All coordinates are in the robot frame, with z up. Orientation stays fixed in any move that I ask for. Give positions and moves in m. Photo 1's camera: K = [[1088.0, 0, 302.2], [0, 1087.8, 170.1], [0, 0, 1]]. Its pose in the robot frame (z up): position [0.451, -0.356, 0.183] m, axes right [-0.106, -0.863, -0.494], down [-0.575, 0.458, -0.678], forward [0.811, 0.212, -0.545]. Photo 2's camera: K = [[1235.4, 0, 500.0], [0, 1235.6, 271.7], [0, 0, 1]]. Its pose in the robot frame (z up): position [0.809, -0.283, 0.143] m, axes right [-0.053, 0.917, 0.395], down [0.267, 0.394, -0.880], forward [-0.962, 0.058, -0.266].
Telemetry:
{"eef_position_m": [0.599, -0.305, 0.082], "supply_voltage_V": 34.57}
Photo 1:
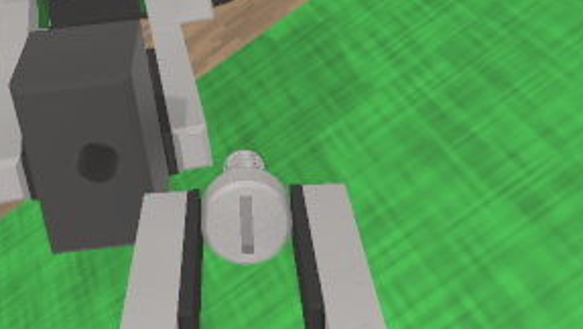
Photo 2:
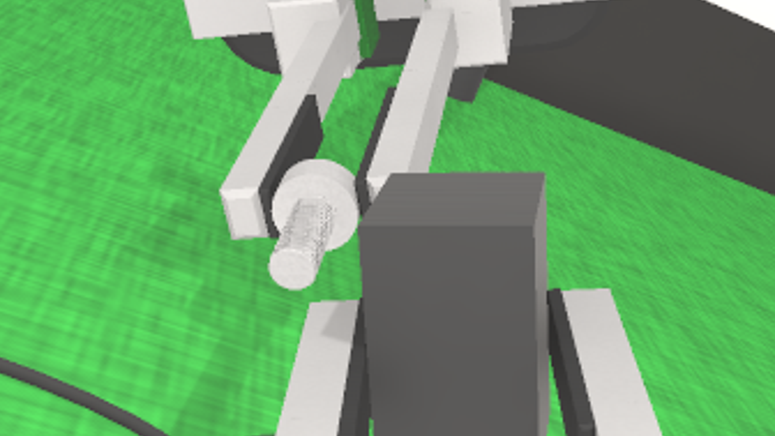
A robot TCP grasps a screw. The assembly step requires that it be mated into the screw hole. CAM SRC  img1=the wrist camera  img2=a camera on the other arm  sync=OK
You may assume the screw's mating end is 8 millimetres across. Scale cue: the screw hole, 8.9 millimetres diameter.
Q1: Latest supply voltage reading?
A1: 34.57 V

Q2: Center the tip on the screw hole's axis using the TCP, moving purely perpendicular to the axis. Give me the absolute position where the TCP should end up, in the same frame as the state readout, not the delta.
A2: [0.600, -0.280, 0.095]
